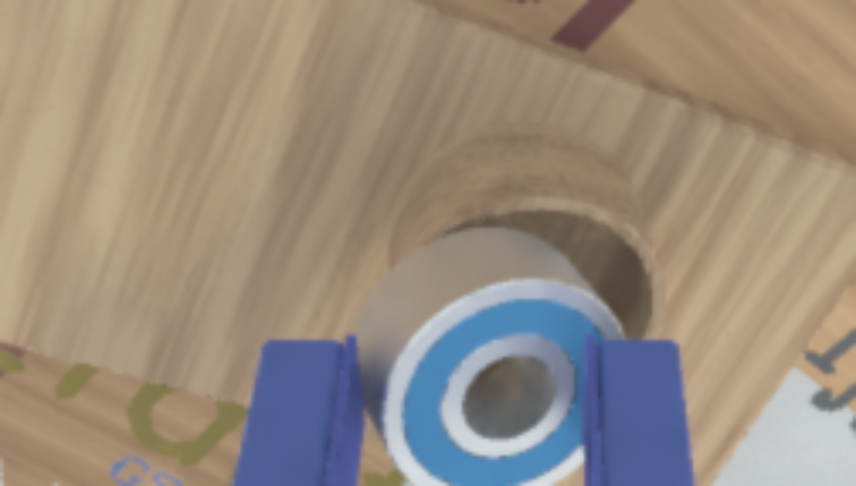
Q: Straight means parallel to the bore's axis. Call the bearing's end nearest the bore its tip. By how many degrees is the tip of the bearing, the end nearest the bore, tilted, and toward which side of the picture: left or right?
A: 15° to the left
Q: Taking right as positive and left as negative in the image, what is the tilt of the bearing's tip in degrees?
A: -15°
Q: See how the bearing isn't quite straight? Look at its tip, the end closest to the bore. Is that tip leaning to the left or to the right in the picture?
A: Left
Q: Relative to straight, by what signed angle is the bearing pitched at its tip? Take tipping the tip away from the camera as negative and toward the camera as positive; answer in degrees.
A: -4°
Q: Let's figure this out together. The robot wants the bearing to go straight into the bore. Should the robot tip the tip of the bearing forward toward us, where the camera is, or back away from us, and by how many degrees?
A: Forward toward us, 4 degrees.
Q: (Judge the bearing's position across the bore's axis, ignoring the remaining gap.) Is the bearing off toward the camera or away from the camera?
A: toward the camera
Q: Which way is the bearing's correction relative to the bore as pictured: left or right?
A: Right
